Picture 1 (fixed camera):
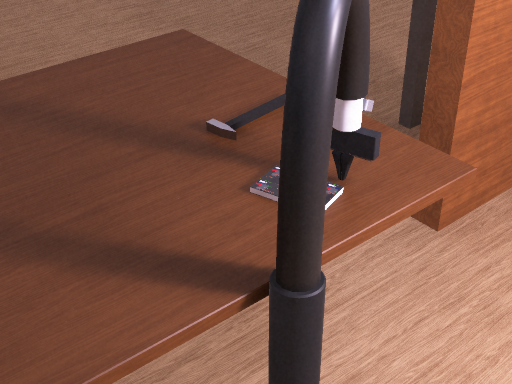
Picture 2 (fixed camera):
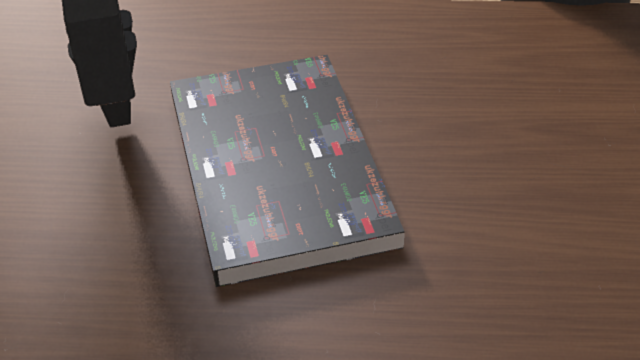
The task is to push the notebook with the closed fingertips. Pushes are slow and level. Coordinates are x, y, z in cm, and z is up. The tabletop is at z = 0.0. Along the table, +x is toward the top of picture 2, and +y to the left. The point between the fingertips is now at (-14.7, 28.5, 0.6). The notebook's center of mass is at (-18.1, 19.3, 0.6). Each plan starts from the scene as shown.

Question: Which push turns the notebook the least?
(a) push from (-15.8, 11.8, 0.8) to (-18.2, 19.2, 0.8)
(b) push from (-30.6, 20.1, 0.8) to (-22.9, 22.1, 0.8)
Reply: (a)

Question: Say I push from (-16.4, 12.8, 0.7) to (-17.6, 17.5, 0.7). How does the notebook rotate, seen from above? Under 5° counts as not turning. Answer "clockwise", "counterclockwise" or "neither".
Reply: neither

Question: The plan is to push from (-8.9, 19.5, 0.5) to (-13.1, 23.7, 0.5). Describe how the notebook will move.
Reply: It slides, and turns counterclockwise by about 20° (seen from above).
